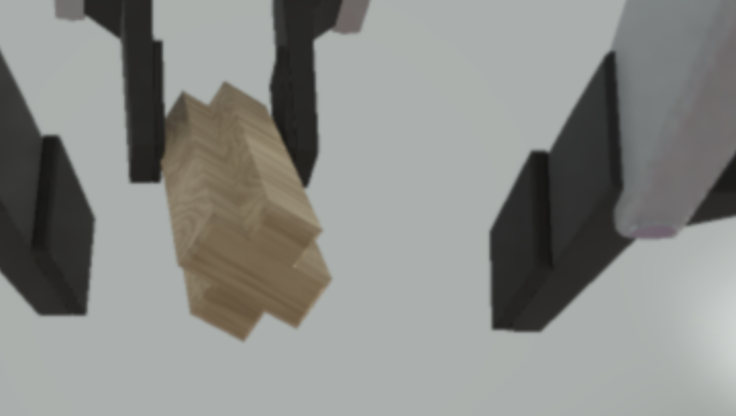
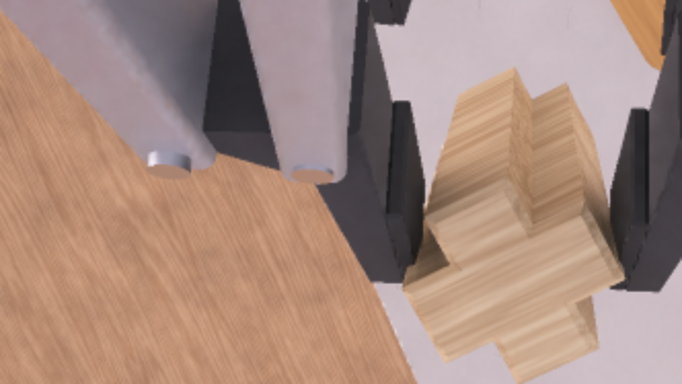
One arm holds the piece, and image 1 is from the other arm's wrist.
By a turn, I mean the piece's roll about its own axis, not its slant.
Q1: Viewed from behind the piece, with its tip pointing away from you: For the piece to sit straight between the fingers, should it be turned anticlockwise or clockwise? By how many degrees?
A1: 29° clockwise
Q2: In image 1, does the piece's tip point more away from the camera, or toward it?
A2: Toward
